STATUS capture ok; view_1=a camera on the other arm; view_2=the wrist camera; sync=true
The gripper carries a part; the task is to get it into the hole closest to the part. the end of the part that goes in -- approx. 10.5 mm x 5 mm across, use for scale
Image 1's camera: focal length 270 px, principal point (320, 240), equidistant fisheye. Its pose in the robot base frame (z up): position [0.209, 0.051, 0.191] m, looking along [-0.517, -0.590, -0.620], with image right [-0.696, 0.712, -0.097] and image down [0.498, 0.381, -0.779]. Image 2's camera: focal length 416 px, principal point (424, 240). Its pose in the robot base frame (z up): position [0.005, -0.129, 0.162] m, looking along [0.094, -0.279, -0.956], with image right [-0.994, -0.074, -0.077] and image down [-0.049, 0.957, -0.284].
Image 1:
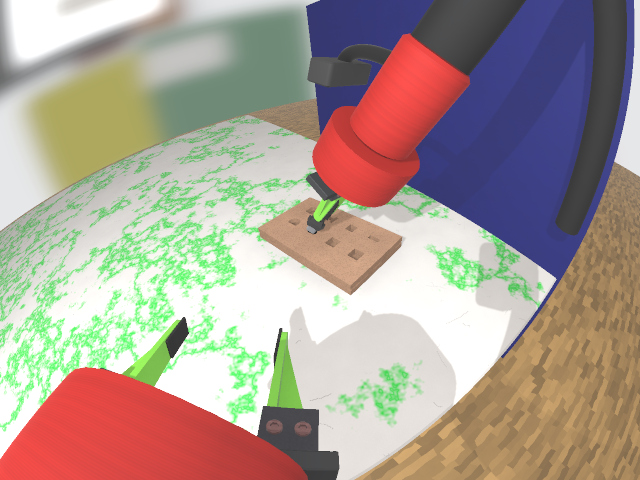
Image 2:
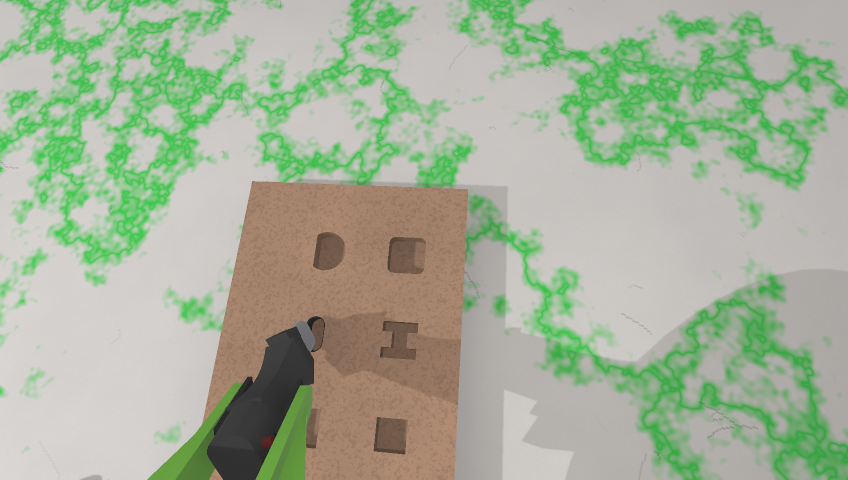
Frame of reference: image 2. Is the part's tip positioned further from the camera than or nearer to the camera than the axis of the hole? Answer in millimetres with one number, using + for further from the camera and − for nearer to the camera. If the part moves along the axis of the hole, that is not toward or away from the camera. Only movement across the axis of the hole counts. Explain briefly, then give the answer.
Image 2: leading end at (305, 333), hole at (314, 333)
Image 1: leading end at (310, 230), hole at (312, 231)
Let g be the gap along the axis, d the offset away from image 2's camera, and s the offset downward in image 2
s ≈ 0.4 mm
In image 2 it looks 3.1 mm out along the axis: 0.33 g + 0.94 d = 3.1
In image 1 it looks 1.5 mm out along the axis: 0.81 g - 0.32 d - 0.5 s = 1.5
Solving: g = 3.0 mm, d = 2.2 mm
So: 2.2
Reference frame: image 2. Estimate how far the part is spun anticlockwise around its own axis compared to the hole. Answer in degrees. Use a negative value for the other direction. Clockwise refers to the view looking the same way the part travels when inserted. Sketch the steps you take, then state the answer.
Across its leading end, its midline runs from (298, 321) to (311, 344)
Matched to the hole, that would run from (304, 320) to (305, 345)
So it's rolled about 24° anticlockwise
So: 24
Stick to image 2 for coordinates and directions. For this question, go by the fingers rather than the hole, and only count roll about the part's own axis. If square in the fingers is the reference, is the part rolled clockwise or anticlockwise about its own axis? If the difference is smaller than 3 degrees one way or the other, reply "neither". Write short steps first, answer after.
Across its leading end, its midline runs from (298, 321) to (311, 344)
Square in the fingers, that would run from (304, 320) to (305, 345)
So it's rolled about 24° anticlockwise
So: anticlockwise
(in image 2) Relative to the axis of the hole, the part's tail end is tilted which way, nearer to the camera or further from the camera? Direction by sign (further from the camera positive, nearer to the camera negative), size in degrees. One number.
-12
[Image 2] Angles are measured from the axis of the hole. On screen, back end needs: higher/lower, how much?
Higher, 32°
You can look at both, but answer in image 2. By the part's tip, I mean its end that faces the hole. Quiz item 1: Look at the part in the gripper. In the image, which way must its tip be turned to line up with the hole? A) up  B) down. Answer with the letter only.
B
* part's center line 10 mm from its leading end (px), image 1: (313, 225)
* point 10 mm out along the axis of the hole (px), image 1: (311, 224)
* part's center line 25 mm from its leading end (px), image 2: (282, 376)
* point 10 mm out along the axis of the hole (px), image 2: (304, 331)
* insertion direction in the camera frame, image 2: [0.08, 0.28, 0.96]
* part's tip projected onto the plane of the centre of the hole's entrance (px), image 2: (307, 333)
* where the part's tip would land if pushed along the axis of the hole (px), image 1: (310, 232)
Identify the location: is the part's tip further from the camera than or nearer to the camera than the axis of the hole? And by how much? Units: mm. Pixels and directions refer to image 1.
1.5 mm nearer
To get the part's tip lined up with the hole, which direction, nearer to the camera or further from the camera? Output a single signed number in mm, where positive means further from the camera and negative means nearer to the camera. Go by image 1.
1.5
